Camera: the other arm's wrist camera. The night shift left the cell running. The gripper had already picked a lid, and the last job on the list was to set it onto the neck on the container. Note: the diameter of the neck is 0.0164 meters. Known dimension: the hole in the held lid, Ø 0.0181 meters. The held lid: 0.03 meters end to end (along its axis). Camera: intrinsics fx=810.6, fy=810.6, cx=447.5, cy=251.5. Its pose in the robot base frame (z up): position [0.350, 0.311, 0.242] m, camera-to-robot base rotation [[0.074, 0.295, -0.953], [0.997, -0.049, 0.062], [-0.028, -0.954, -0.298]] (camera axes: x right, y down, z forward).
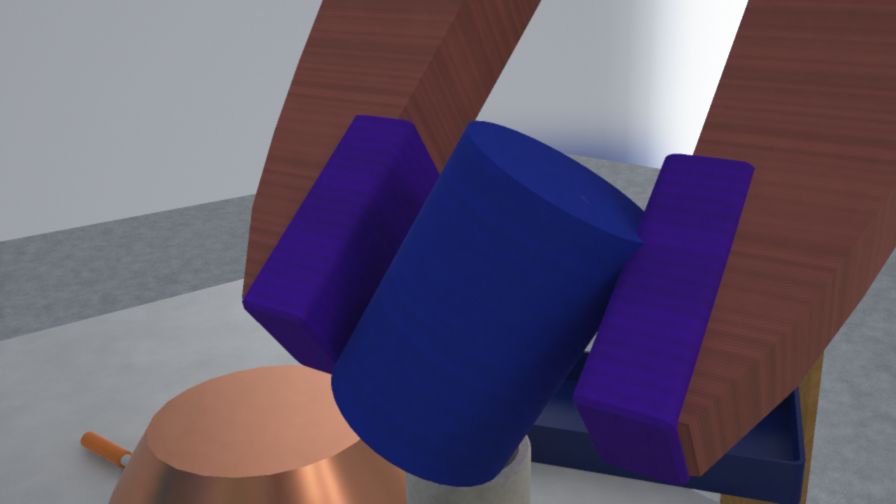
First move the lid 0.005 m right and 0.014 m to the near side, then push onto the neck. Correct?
Not yet. That move goes the wrong way. Swing the lid's rear end 29.6° left, pivoting on its leading end. Shift the lid 0.005 m right and 0.014 m to the far side. Then push it straight on.
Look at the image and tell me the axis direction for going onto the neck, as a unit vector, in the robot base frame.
[-0.10, 0.01, -0.99]
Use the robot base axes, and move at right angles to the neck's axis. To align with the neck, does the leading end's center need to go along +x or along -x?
-x
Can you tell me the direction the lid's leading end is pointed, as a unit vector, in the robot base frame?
[-0.14, -0.48, -0.86]
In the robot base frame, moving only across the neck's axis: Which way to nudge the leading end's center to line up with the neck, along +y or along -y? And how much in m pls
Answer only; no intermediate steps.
0.006 m +y
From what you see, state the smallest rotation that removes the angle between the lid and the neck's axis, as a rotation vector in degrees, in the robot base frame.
[29, -3, -3]
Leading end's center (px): x=419, y=414
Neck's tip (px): x=467, y=444
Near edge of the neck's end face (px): x=470, y=486
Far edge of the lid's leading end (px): x=420, y=362
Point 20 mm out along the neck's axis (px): x=463, y=306
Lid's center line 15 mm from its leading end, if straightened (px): x=412, y=288
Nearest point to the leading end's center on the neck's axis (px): x=464, y=348
